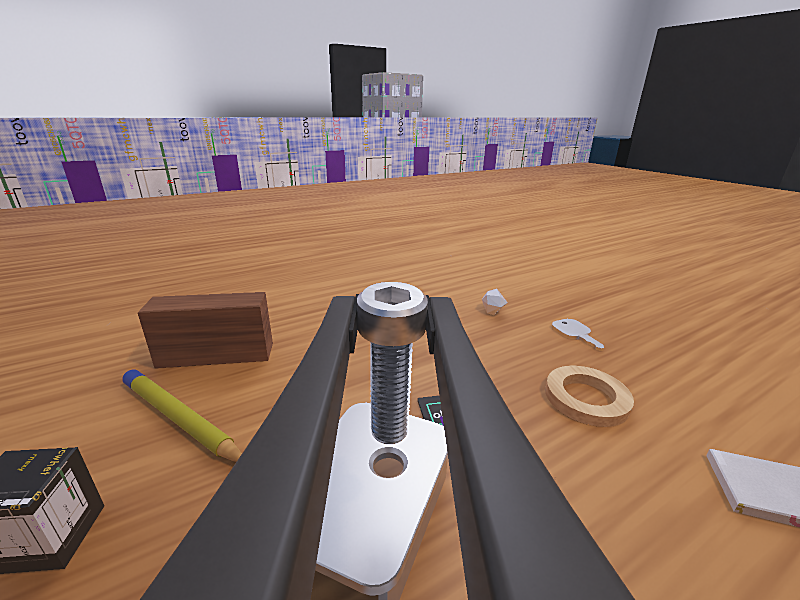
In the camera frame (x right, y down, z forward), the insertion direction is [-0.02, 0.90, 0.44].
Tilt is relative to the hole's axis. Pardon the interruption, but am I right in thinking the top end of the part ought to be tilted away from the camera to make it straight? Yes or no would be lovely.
Yes
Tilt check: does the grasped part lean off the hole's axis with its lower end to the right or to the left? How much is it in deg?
Left, 1 degree
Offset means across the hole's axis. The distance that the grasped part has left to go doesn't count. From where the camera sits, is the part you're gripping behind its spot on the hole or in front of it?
In front
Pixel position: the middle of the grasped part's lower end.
(389, 430)
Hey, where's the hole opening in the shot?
(388, 461)
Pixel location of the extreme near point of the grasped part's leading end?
(389, 445)
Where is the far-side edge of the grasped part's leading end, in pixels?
(389, 417)
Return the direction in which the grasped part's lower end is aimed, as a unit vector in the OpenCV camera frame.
[-0.03, 0.88, 0.47]
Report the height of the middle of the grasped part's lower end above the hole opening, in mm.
32 mm
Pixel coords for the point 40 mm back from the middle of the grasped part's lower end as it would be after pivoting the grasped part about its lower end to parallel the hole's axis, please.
(390, 321)
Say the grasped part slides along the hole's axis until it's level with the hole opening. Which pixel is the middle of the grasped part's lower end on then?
(388, 499)
